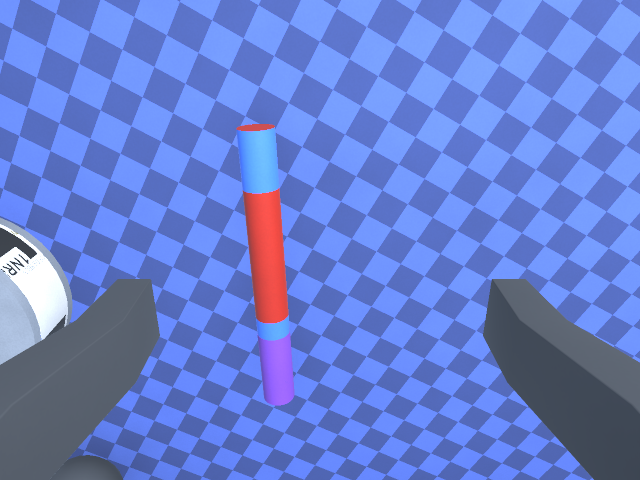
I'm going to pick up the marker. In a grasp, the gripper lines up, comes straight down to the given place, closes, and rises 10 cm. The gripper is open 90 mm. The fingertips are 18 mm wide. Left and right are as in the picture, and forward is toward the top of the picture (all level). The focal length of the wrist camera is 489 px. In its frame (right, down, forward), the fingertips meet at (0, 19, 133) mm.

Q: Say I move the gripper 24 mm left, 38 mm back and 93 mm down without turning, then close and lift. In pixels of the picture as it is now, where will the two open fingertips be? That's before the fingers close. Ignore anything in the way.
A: (177, 274) and (365, 274)

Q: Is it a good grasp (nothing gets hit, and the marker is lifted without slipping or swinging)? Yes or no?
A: Yes

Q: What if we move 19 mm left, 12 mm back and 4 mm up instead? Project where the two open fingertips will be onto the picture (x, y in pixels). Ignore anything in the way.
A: (86, 352) and (414, 352)

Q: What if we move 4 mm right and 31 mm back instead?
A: (184, 397) and (487, 397)

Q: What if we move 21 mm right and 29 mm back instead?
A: (239, 392) and (544, 392)

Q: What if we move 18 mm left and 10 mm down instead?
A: (105, 290) and (415, 290)

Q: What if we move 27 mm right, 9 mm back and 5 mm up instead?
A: (252, 348) and (587, 347)

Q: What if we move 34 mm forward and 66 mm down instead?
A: (198, 134) and (444, 134)

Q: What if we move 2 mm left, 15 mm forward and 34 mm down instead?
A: (175, 212) and (453, 212)

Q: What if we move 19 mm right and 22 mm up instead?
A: (209, 359) and (601, 359)
